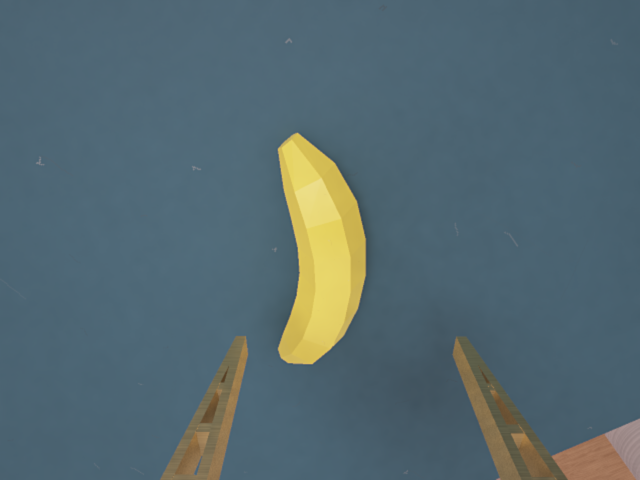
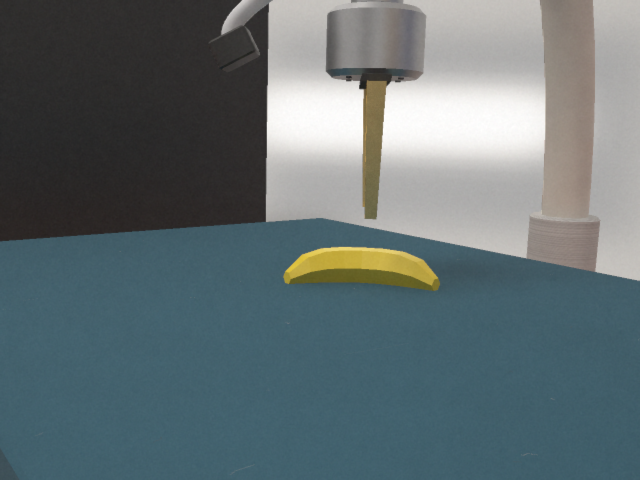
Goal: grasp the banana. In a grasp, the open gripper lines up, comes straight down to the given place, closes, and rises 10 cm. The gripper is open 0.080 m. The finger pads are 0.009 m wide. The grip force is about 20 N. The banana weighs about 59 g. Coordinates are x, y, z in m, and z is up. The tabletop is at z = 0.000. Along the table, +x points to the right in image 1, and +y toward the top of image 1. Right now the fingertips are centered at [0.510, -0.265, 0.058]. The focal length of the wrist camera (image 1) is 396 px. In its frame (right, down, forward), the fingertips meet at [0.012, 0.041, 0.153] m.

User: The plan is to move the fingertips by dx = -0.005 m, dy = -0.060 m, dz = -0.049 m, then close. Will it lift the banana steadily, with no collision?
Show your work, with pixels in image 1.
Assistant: Open fingertips: [262, 365] and [404, 366]
Their height above the table: 0.009 m
Way in: clear.
The fingers overlap it by 0.002 m from their tips.
They only catch its edge, so the first finger pushes it aside.
Answer: No

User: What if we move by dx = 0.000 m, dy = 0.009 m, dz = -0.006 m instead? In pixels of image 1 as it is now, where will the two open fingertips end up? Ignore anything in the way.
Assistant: [247, 317] and [453, 318]

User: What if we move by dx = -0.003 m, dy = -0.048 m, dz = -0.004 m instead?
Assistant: [251, 421] and [429, 422]

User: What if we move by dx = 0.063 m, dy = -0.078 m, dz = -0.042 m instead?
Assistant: [381, 398] and [522, 398]
